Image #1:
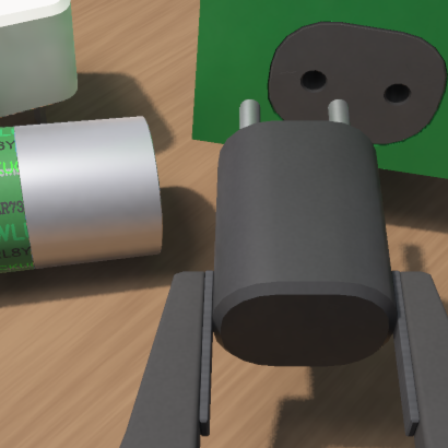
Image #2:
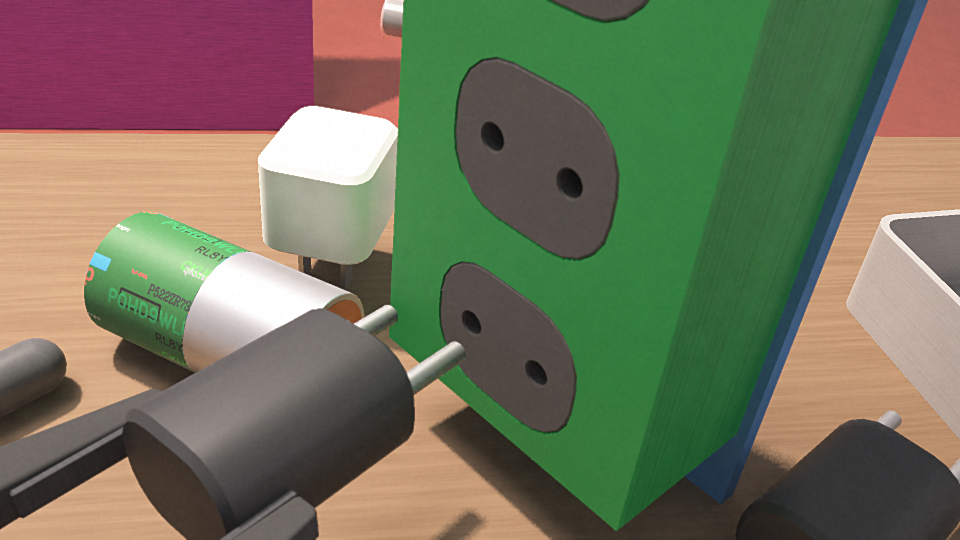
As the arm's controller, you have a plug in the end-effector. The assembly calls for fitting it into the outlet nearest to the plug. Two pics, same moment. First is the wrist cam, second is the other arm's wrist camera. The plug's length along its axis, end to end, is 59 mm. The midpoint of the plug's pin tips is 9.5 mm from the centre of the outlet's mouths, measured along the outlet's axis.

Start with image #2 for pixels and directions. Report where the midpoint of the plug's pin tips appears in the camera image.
(425, 331)
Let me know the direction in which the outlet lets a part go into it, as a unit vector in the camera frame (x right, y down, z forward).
[0.73, -0.36, 0.58]
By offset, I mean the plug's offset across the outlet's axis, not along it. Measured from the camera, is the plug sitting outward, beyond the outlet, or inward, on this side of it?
Outward
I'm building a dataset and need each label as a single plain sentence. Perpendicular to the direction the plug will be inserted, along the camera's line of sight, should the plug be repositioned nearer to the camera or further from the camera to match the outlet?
It should be repositioned nearer to the camera.
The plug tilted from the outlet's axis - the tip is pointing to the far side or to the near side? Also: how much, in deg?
far side, 4°
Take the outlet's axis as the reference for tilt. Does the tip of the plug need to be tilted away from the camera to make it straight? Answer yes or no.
no
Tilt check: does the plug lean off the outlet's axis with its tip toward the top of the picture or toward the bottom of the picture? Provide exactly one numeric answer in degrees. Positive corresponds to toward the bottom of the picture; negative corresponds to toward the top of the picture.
-5
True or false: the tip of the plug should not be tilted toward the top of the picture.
True
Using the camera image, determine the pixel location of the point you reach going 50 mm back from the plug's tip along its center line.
(221, 461)
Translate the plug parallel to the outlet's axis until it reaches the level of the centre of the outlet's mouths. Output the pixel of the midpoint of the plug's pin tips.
(459, 313)
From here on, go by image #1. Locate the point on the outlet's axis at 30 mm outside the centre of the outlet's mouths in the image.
(351, 182)
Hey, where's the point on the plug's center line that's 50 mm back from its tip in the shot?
(302, 289)
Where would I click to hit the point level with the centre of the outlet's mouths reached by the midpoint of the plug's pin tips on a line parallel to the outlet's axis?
(297, 78)
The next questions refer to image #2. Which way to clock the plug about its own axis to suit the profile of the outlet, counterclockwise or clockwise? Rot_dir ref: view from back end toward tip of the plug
clockwise
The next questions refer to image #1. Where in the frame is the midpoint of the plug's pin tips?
(294, 105)
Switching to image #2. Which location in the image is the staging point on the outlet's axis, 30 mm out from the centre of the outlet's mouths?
(386, 414)
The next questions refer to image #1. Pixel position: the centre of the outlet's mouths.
(355, 88)
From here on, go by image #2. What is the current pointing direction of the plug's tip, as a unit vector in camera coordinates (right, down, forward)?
[0.66, -0.41, 0.64]
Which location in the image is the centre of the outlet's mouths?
(502, 348)
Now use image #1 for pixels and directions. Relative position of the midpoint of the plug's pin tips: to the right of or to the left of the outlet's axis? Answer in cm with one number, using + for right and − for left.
-1.3
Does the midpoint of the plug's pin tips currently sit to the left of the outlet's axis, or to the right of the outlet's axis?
left
